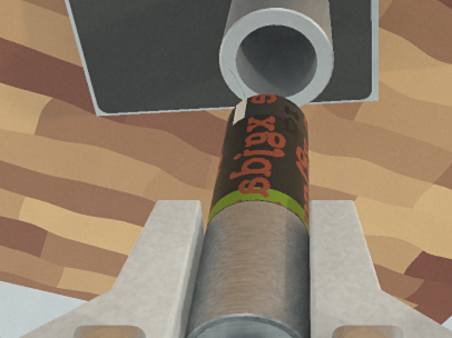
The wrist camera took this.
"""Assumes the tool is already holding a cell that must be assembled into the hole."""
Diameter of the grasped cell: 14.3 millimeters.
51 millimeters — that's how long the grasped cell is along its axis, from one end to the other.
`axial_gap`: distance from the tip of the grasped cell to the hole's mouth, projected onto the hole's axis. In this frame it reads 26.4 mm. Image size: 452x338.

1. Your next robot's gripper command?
It's lined up and straight, so slide it straight in.
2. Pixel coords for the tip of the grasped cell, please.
[267, 128]
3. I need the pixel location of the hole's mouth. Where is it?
[276, 62]
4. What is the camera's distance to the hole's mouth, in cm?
13.8 cm
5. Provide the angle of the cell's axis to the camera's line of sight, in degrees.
31 degrees
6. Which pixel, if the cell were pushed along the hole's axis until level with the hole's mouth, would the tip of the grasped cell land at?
[273, 61]
